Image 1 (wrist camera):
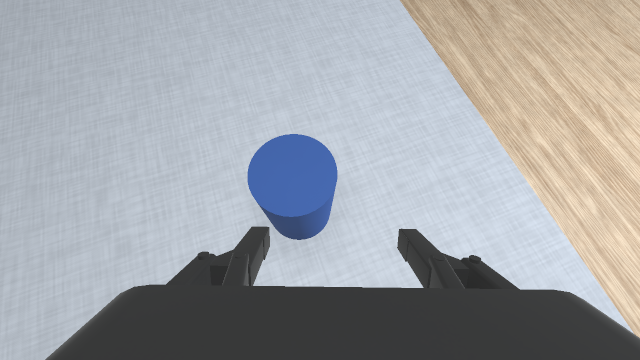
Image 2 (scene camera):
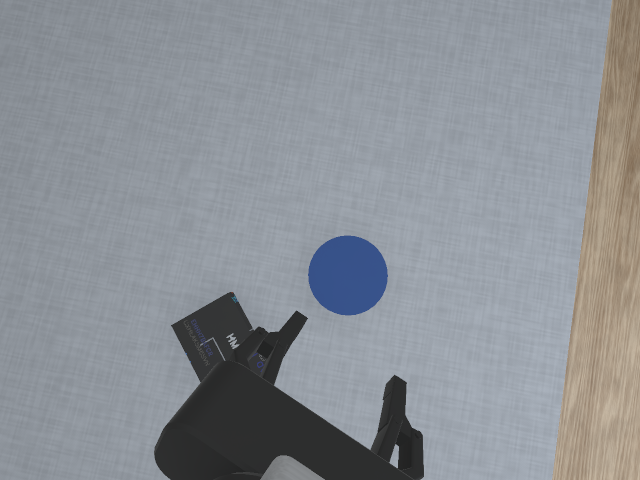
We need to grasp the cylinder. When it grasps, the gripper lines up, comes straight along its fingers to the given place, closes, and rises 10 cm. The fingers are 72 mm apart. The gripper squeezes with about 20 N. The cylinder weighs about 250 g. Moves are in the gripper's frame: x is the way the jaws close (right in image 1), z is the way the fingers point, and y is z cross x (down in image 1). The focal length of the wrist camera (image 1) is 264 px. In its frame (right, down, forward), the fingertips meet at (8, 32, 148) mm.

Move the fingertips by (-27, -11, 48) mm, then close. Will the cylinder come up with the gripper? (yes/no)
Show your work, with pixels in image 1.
Open fingertips: (244, 192) and (343, 194)
Their height above the table: 79 mm
Way in: clear.
The fingers overlap it by 21 mm from their tips.
Width at the pads: 60 mm
Once gripped, the pads press on it about 10° from head-on.
Weight: about 250 g
Center of mass: (296, 194)
The pads can hold that.
Answer: yes

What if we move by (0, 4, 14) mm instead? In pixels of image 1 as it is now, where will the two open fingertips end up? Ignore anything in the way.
(273, 233) and (390, 235)

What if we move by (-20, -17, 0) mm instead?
(232, 206) and (364, 209)

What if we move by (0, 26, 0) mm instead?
(271, 278) and (394, 280)

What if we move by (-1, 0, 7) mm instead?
(269, 231) and (392, 233)
